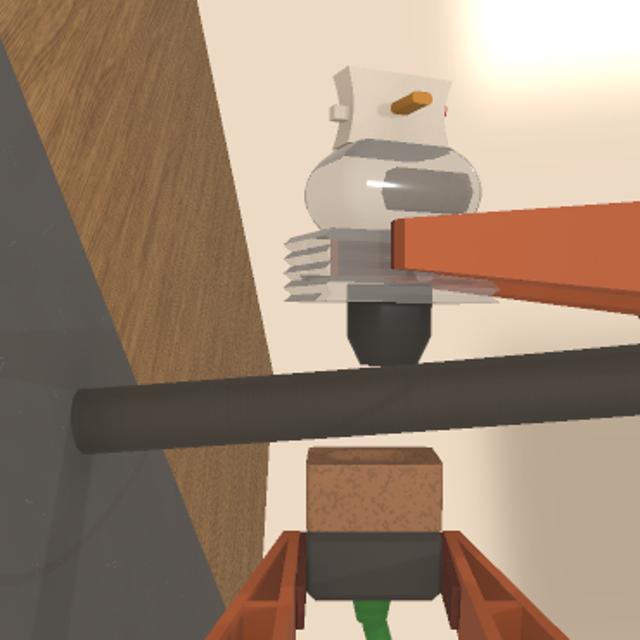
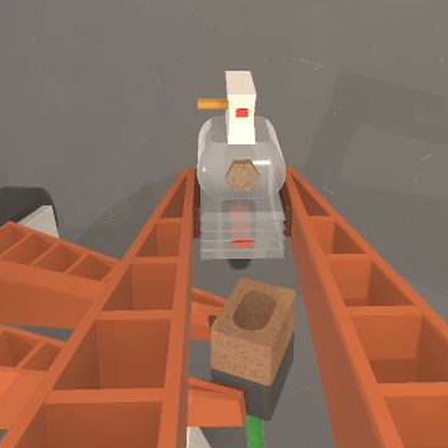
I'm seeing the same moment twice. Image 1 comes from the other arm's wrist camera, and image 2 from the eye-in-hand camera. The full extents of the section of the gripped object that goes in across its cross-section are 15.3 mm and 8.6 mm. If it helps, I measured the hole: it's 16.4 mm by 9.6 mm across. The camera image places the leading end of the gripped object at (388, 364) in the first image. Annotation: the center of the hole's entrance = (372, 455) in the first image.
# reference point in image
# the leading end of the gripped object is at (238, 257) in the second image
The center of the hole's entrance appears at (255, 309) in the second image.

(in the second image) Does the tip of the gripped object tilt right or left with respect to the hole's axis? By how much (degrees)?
0°
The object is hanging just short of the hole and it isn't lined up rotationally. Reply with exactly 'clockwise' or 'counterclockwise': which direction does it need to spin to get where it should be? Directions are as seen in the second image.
clockwise
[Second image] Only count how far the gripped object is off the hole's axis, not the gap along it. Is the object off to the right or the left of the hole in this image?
The left
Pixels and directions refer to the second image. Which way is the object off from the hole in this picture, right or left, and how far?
Left, 4.5 mm
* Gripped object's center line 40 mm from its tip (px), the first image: (392, 125)
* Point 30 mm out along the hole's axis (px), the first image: (373, 286)
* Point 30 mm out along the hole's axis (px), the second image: (256, 209)
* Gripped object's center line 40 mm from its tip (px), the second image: (239, 111)
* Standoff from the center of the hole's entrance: 16.6 mm
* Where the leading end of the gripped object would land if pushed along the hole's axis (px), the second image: (238, 311)
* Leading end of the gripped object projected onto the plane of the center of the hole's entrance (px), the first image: (388, 459)
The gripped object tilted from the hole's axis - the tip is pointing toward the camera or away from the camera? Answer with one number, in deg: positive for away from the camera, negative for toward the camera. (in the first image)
0
